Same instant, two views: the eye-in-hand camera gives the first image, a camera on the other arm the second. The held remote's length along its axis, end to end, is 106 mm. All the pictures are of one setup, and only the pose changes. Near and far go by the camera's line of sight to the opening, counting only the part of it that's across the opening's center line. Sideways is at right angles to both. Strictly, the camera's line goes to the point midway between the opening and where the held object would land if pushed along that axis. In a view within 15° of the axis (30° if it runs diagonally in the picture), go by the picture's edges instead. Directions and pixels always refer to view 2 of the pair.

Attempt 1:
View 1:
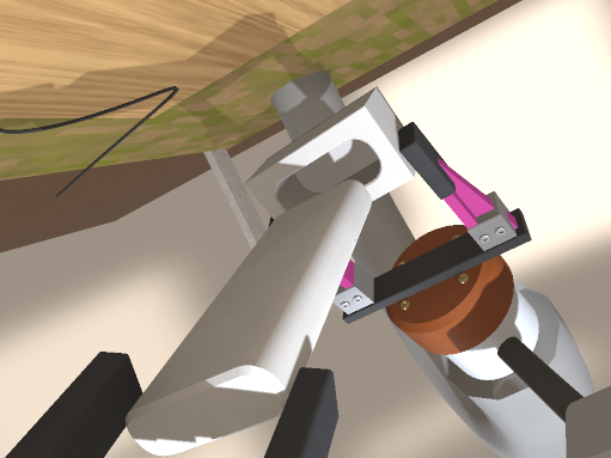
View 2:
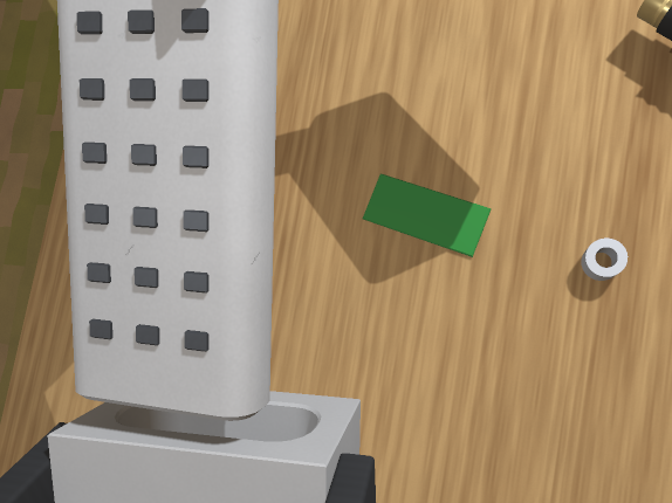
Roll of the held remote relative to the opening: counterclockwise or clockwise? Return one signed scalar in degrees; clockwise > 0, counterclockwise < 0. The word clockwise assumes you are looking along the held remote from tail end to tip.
+3
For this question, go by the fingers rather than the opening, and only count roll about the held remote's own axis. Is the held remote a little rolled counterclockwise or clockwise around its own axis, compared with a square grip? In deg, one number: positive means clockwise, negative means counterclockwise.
-29
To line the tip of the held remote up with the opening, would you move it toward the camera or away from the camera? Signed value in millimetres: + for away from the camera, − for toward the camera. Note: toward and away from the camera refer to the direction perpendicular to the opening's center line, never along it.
+4
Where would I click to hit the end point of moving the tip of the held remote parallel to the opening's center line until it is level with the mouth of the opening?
[174, 427]

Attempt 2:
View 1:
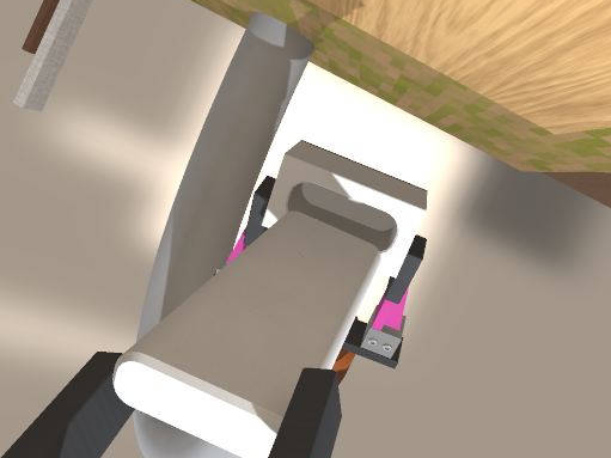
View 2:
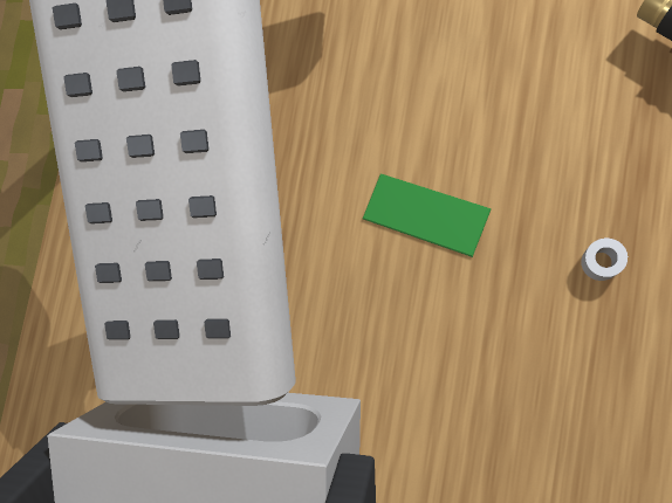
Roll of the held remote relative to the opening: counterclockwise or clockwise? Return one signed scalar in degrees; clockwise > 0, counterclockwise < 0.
0
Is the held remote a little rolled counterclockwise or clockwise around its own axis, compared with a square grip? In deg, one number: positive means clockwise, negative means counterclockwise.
+23
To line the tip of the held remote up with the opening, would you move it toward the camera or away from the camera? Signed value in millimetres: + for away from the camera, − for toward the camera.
+7
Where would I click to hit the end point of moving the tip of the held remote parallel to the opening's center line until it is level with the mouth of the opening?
[199, 429]

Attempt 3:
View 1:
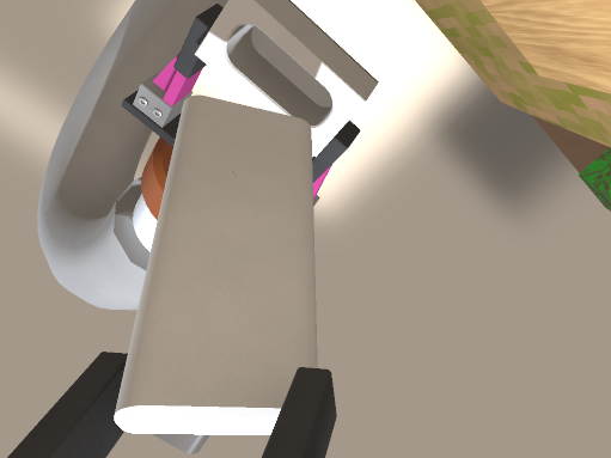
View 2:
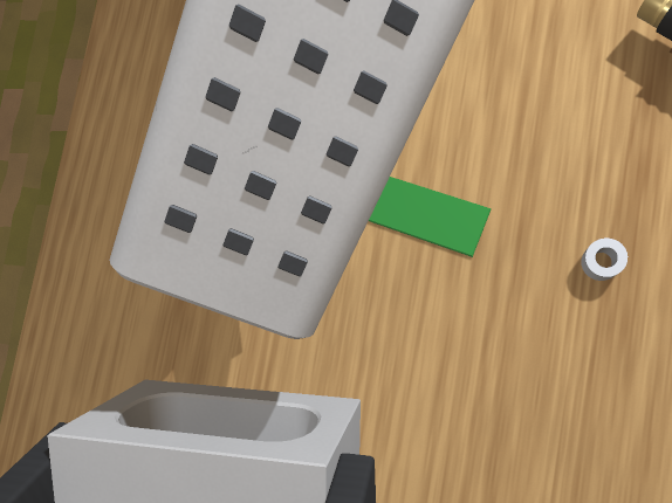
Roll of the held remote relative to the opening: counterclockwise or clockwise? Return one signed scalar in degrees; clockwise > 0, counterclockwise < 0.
-18
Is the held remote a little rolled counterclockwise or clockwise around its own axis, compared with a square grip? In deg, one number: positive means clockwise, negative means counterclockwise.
+28
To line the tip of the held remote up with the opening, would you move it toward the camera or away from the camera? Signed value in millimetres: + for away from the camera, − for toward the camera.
+8
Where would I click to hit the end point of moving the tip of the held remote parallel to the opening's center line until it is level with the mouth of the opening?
[222, 427]
